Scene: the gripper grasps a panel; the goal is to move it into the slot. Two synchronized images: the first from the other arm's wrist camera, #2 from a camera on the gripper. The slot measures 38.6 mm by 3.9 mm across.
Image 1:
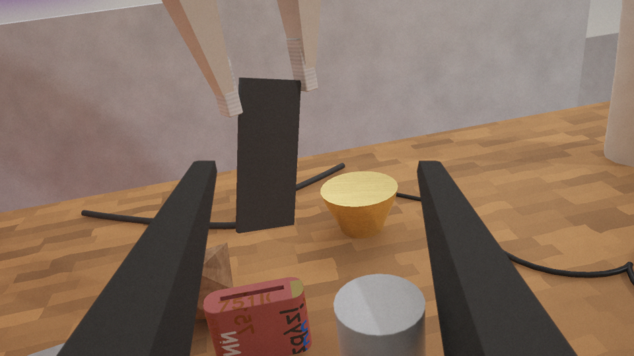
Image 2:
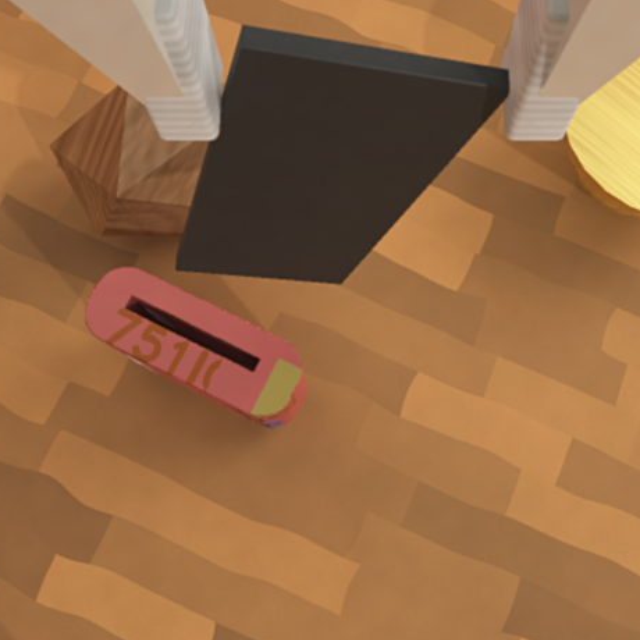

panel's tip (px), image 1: [265, 228]
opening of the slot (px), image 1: [251, 292]
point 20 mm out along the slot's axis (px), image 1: [246, 265]
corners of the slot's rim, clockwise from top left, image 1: [220, 296], [283, 285], [283, 288], [219, 301]
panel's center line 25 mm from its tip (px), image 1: [267, 188]
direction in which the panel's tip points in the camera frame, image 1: [-0.06, 0.97, 0.22]
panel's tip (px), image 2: [260, 270]
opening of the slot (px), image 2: [191, 333]
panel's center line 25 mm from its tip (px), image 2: [283, 231]
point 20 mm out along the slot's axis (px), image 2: [178, 318]
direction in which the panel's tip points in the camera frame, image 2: [-0.29, 0.36, 0.89]
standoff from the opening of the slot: 32.8 mm
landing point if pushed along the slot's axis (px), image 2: [270, 301]
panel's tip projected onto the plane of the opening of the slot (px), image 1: [274, 272]
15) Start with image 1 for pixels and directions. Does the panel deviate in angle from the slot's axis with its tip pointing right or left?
left
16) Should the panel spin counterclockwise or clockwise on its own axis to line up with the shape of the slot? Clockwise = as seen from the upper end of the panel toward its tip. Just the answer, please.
clockwise
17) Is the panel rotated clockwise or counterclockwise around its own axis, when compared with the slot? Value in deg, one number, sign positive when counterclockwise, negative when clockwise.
26
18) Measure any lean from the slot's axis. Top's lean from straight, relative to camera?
10° away from the camera.
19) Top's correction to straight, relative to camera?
10° toward the camera.
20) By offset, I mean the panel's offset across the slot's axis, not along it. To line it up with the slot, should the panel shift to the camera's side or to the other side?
the camera's side
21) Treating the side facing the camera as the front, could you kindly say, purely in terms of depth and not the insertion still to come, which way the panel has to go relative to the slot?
Toward the front
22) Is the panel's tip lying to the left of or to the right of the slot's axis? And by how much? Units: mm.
15.8 mm right
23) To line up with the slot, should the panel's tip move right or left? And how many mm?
15.8 mm left
